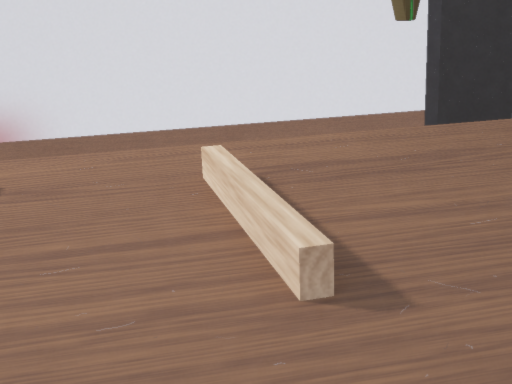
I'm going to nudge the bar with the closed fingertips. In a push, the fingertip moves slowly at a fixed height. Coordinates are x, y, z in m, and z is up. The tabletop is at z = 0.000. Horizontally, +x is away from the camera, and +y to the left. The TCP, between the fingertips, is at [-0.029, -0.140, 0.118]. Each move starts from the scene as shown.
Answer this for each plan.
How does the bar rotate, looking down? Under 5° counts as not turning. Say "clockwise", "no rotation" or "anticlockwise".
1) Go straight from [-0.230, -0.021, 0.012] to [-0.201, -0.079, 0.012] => anticlockwise
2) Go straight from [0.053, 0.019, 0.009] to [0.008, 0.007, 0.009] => no rotation
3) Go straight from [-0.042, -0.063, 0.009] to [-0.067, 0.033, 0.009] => anticlockwise
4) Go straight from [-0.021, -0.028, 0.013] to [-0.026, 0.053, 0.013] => anticlockwise
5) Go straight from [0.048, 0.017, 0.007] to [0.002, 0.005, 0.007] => no rotation
